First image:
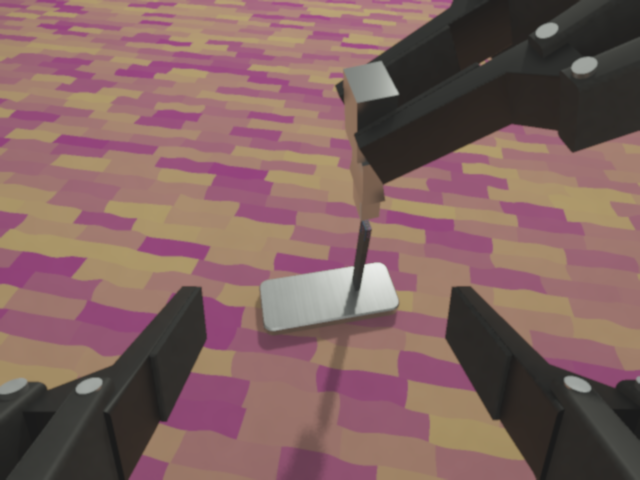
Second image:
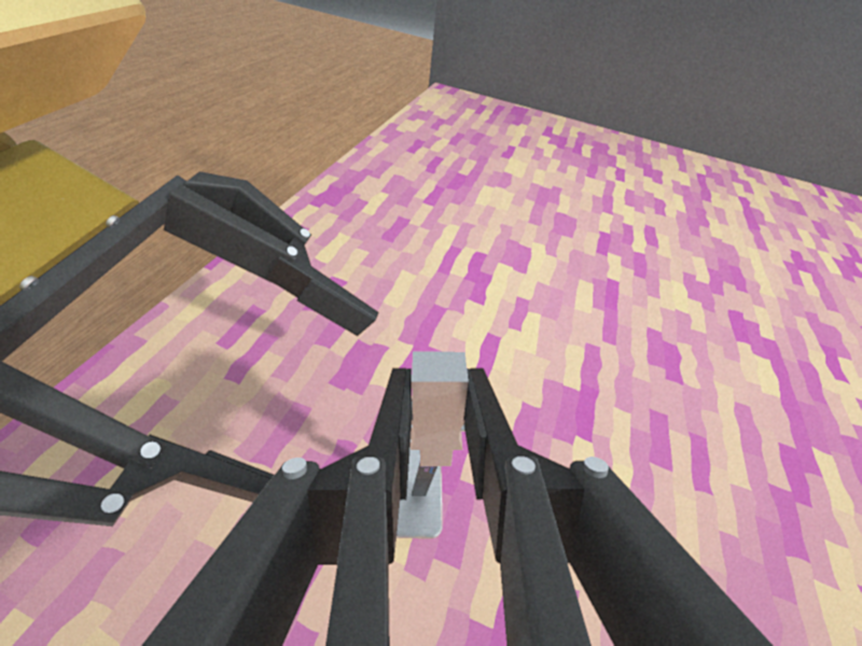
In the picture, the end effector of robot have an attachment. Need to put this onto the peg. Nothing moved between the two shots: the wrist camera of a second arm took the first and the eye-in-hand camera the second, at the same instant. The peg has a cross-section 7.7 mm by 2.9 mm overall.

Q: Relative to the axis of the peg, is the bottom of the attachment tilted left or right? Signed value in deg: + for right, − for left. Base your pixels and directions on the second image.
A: 8
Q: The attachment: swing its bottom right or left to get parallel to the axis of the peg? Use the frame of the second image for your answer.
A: Left
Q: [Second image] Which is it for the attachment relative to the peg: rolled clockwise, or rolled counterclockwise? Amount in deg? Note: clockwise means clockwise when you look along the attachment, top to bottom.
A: 0°
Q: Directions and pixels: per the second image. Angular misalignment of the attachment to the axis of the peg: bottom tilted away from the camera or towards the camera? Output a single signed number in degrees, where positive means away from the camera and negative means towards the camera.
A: -5
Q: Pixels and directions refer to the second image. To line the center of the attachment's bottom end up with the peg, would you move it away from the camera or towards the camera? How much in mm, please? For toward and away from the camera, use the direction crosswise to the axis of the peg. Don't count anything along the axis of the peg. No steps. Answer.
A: Towards, 1 mm
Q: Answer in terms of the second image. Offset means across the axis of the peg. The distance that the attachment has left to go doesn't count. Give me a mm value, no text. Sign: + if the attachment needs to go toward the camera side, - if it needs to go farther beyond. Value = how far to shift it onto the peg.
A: 1
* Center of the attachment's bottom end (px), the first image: [366, 207]
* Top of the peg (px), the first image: [366, 223]
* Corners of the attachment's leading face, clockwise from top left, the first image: [352, 198], [371, 194], [379, 217], [360, 221]
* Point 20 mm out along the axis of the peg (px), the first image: [372, 189]
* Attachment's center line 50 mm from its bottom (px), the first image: [368, 110]
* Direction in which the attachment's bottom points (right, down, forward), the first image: [0.09, 0.54, 0.84]
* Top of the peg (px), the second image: [428, 464]
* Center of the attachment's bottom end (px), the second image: [435, 456]
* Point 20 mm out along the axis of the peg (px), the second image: [434, 447]
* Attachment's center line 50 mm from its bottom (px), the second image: [438, 385]
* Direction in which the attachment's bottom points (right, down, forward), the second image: [-0.01, 0.73, 0.69]
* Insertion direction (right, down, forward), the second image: [-0.11, 0.63, 0.77]
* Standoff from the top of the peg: 8 mm
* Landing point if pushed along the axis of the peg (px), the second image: [433, 462]
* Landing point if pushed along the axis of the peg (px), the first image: [364, 220]
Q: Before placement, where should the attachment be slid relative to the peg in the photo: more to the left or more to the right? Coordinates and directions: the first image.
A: It should be slid more to the right.
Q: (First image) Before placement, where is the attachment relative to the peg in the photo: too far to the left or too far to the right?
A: It's too far to the left.
